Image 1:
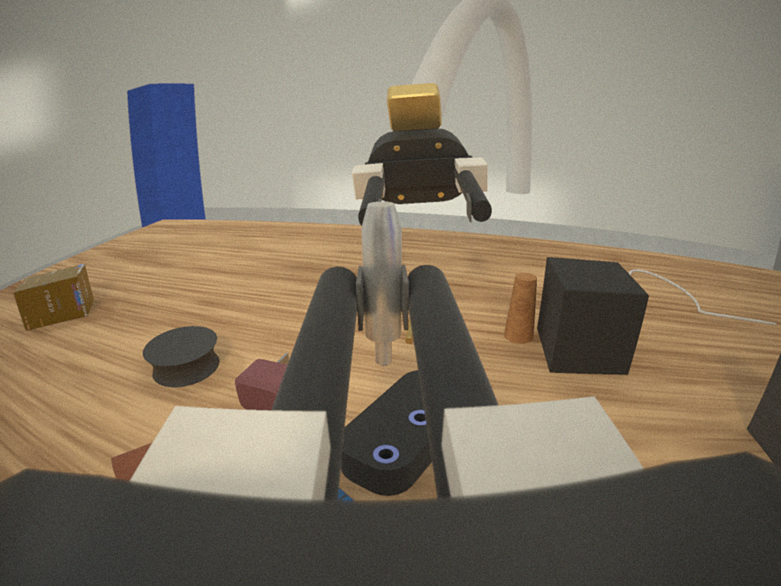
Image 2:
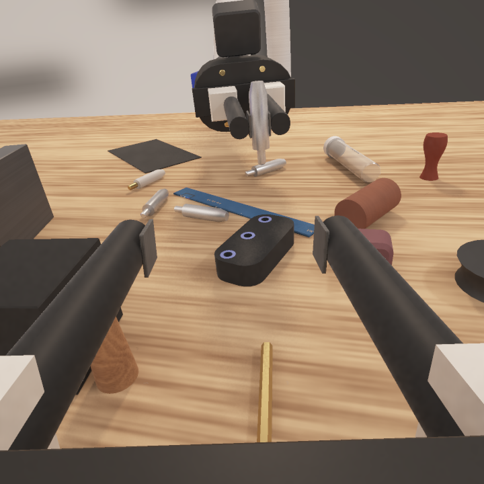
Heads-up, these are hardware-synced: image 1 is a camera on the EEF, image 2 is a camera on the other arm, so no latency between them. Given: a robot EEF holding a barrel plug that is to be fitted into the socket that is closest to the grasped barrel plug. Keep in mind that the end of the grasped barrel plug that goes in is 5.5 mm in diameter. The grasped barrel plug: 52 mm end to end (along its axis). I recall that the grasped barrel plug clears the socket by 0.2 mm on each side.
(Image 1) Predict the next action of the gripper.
It's lined up and straight, so guide it straight in.
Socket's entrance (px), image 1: x=386, y=453
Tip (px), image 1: x=383, y=362
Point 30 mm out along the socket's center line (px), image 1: x=384, y=392
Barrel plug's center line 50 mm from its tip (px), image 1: x=381, y=210
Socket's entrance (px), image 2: x=264, y=219
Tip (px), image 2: x=262, y=163
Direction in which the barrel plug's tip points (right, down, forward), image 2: [0.08, 0.86, 0.50]
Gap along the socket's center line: 42.2 mm
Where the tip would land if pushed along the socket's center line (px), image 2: x=265, y=219
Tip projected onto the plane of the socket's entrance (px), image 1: x=386, y=453
